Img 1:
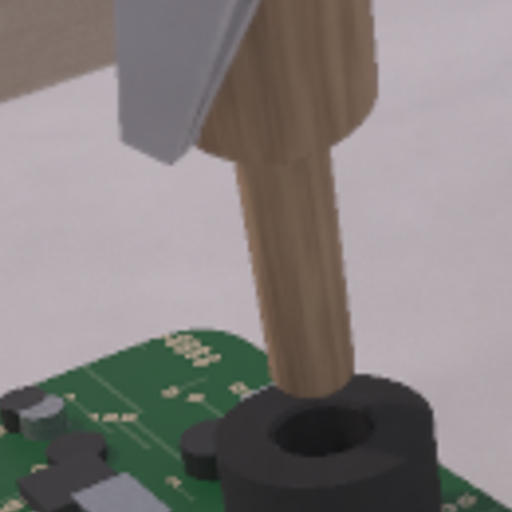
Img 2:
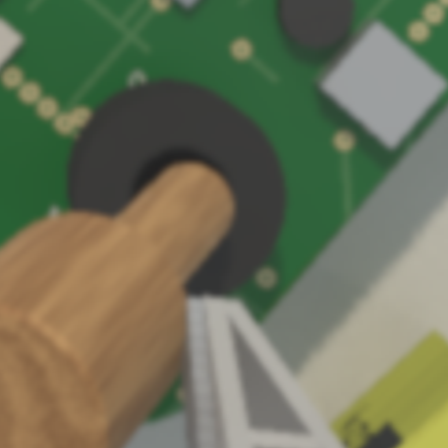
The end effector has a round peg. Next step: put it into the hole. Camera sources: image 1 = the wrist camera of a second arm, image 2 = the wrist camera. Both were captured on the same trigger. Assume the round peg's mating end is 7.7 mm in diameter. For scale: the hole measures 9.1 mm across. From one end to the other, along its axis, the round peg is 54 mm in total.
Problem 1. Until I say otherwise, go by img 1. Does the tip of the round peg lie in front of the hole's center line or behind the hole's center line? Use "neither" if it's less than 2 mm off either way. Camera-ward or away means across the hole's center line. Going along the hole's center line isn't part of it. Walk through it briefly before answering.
Leading end at (312, 364), hole at (323, 427)
Gap along the axis ≈ 6.3 mm
Pushed straight in, it lands at (320, 425)
Its miss has a component of 2.3 px away from the viewer
Scale that way ≈ 5.55 px/mm
Offset = 2.3 / 5.55 = 0.4 mm
Answer: neither
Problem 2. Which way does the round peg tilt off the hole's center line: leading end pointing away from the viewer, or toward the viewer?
away
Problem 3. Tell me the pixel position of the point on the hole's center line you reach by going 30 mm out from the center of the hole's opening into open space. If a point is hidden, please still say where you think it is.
(282, 116)
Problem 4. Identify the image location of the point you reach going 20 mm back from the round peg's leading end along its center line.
(289, 205)
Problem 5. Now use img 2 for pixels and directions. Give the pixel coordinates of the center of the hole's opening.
(180, 199)
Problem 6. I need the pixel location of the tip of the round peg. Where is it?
(191, 206)
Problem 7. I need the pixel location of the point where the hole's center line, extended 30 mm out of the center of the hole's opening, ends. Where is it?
(222, 256)
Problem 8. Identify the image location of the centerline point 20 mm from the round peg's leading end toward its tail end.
(131, 270)
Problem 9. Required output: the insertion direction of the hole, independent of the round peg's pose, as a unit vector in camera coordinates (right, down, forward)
[-0.09, -0.05, 0.99]
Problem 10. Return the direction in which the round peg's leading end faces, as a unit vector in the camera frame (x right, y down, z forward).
[0.27, -0.16, 0.95]
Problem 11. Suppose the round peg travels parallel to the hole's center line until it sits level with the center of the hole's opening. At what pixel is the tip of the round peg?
(183, 195)
